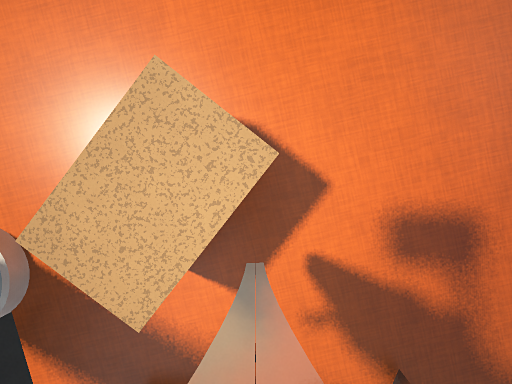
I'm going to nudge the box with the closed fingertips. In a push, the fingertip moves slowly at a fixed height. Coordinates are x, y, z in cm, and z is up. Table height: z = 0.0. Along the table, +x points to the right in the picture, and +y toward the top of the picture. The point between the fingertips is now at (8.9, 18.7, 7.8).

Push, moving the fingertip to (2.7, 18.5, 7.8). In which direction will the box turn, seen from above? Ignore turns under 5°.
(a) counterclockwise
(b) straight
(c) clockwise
c
